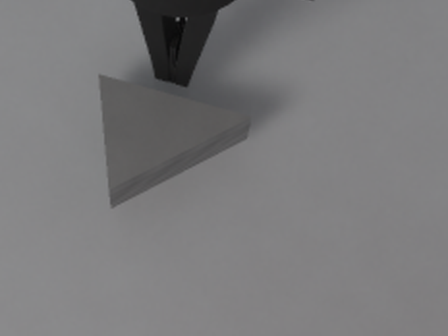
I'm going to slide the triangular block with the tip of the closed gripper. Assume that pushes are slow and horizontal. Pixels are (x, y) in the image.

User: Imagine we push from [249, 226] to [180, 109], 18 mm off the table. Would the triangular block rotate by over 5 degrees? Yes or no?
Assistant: Yes
